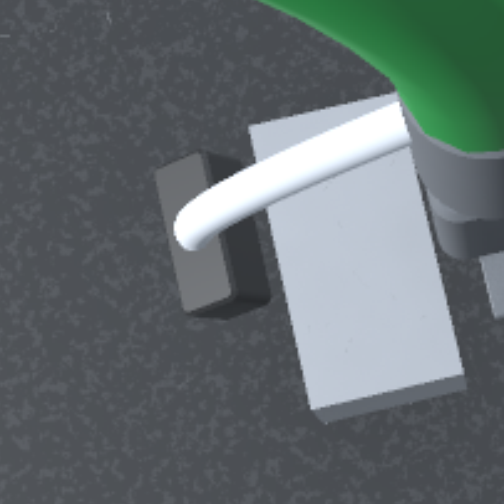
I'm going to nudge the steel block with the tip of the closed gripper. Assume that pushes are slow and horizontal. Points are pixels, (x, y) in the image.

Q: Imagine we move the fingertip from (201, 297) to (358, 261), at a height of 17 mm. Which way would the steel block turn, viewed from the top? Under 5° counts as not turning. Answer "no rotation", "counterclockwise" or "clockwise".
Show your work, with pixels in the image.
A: In the image, it goes mostly right.
The center of mass is at (359, 259).
The push's line passes through the center of mass.
Pushing right, through the center of mass, slides it with almost no turn.
Answer: no rotation
